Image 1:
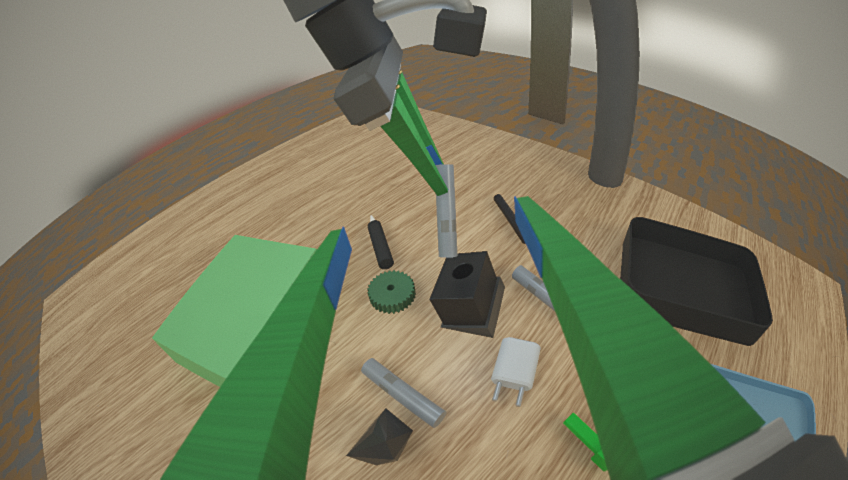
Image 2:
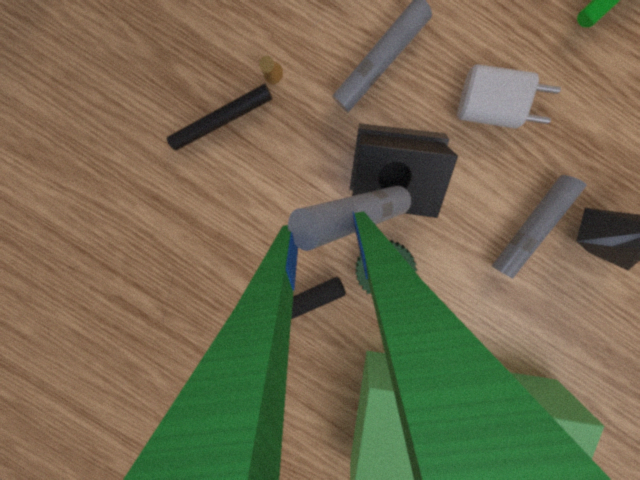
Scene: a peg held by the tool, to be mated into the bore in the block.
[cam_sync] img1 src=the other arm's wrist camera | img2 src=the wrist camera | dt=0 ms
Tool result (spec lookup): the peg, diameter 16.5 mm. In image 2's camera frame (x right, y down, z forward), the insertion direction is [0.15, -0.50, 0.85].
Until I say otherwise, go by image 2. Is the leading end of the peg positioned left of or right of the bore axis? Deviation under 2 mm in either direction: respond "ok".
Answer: ok
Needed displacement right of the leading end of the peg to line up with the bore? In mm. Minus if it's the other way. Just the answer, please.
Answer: +1.4
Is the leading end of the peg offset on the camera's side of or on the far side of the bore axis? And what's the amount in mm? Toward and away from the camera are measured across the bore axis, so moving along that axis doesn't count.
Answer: Far side, 6.5 mm
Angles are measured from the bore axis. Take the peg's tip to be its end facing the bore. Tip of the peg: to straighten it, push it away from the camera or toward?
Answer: Toward
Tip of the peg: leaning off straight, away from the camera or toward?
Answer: Away
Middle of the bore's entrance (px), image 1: (462, 270)
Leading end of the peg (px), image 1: (448, 256)
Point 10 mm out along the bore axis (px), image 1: (458, 262)
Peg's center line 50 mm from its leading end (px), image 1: (445, 197)
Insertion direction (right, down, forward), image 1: [0.37, 0.76, 0.54]
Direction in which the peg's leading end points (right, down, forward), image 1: [0.05, 0.99, 0.11]
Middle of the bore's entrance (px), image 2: (394, 178)
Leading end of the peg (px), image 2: (397, 200)
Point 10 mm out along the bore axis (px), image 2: (396, 183)
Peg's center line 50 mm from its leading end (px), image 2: (346, 216)
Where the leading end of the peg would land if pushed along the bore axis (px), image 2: (394, 188)
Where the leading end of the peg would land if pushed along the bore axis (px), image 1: (455, 272)
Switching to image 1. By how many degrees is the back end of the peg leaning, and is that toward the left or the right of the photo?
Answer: 22°, toward the right.
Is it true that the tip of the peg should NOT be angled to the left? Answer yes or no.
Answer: yes
